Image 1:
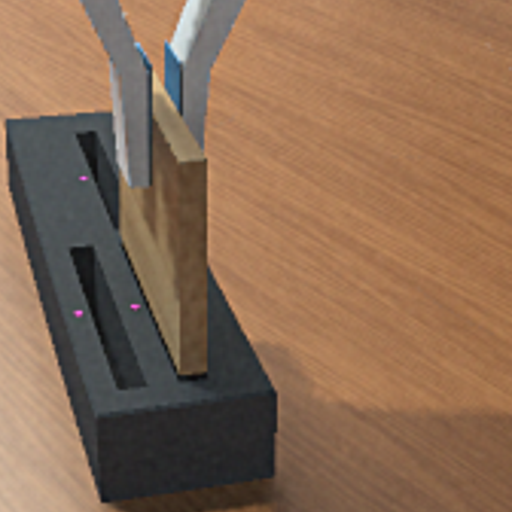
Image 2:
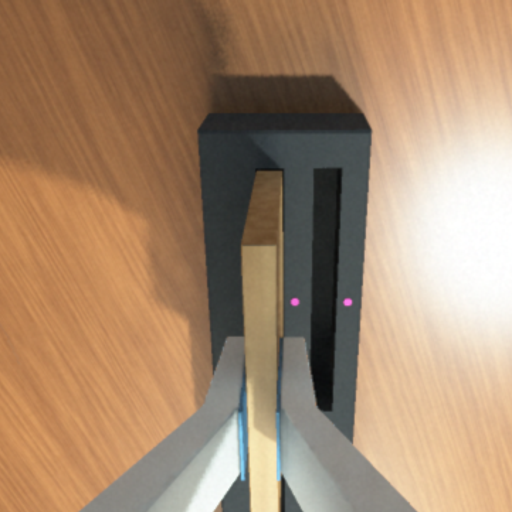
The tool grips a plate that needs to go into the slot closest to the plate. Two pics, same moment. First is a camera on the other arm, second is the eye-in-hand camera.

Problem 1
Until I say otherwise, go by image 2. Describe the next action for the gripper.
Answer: It's lined up and straight, so slide it straight in.
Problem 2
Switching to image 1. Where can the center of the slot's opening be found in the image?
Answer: (160, 305)
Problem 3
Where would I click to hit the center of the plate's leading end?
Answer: (160, 300)
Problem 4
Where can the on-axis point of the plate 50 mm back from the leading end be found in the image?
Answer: (158, 107)
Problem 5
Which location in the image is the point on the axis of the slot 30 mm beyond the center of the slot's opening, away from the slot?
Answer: (158, 193)
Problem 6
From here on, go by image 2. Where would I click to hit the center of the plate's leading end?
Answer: (271, 303)
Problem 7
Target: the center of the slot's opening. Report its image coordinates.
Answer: (271, 301)
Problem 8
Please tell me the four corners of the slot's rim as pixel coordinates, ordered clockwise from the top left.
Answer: (255, 167), (284, 167), (284, 410), (261, 410)
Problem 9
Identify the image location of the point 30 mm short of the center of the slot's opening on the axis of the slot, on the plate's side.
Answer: (267, 355)
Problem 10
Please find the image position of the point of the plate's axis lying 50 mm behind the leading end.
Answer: (262, 407)
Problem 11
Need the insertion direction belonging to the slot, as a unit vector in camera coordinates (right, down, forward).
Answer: [0.02, -0.51, 0.86]
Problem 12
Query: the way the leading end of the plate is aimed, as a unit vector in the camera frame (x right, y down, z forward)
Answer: [0.02, -0.51, 0.86]
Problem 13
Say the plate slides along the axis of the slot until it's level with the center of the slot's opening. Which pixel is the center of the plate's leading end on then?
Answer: (271, 301)
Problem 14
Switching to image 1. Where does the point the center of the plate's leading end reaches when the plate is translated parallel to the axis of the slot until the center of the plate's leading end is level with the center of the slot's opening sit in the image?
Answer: (160, 305)
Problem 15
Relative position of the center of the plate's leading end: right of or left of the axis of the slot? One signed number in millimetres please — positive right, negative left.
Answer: 0.0
